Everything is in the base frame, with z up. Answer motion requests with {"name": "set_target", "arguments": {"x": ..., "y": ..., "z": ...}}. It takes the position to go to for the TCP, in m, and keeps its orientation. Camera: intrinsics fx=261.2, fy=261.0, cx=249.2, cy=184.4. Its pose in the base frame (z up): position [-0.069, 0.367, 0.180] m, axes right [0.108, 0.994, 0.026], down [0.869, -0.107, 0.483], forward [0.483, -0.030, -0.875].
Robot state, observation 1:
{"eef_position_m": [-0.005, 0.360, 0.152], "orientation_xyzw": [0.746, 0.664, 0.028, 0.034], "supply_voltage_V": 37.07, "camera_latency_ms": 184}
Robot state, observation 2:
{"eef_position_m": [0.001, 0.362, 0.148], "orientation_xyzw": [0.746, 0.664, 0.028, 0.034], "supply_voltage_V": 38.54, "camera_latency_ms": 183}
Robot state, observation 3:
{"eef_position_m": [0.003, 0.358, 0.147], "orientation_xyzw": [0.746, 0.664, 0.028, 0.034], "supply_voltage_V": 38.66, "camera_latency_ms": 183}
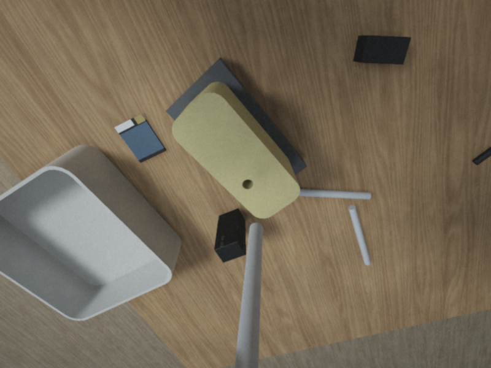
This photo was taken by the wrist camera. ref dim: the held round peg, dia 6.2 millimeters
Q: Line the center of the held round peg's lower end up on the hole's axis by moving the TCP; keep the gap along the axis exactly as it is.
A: {"name": "set_target", "arguments": {"x": 0.003, "y": 0.355, "z": 0.147}}
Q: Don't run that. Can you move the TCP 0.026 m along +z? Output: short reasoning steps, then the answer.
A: Now at [0.003, 0.358, 0.147]
Move by [0.000, 0.000, 0.026]
x: 0.003 + 0.000 = 0.003
y: 0.358 + 0.000 = 0.358
z: 0.147 + 0.026 = 0.173
Answer: {"name": "set_target", "arguments": {"x": 0.003, "y": 0.358, "z": 0.173}}
